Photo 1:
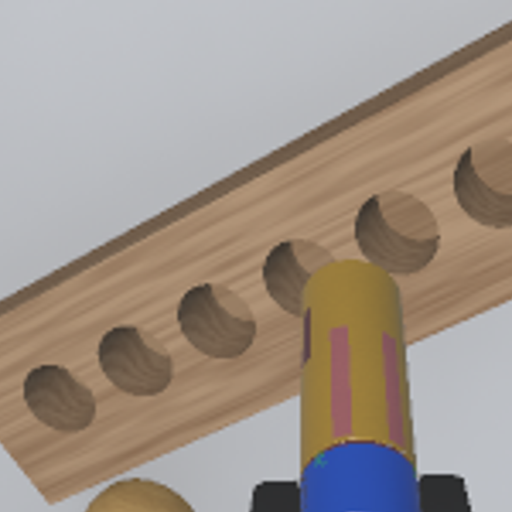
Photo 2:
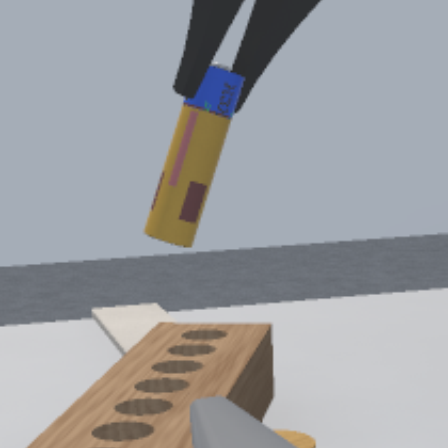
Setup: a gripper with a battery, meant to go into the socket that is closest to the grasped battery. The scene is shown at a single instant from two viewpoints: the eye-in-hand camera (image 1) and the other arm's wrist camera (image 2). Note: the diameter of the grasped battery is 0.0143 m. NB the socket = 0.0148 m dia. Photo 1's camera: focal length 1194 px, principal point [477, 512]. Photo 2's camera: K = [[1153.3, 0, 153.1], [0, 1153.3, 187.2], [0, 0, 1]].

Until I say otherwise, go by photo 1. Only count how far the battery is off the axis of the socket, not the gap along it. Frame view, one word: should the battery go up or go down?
down

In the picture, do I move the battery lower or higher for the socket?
Move it lower in the picture.

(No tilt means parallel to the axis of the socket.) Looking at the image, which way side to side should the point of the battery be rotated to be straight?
Right

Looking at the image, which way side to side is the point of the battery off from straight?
Left

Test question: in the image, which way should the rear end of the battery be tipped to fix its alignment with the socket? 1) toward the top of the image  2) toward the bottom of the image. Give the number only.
1

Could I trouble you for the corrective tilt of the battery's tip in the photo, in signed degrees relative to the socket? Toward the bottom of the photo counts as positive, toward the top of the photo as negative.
+13°

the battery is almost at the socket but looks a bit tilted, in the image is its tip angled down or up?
its tip is angled up.

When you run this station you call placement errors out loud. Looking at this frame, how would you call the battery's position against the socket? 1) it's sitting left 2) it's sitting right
2
